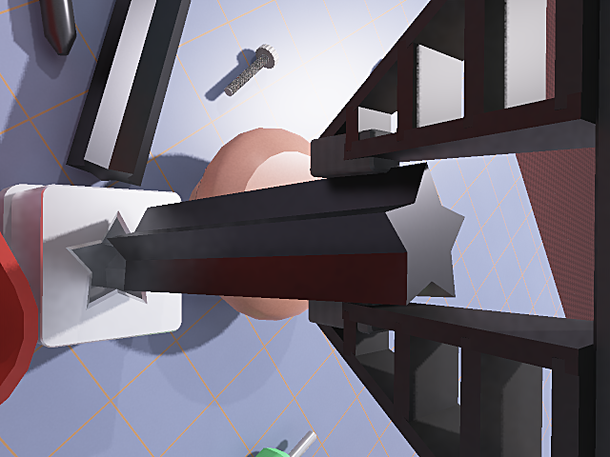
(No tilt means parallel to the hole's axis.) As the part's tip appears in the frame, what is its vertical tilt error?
Tip tilted down
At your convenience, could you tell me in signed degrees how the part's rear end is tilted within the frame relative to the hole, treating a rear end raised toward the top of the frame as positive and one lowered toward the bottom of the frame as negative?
+2°
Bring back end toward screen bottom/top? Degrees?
Toward screen bottom, 2°
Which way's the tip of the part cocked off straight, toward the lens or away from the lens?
Toward
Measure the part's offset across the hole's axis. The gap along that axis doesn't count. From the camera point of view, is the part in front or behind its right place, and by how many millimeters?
Behind, 5 mm
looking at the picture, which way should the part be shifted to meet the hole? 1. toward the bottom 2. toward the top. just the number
1
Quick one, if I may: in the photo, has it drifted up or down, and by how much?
Up, 3 mm
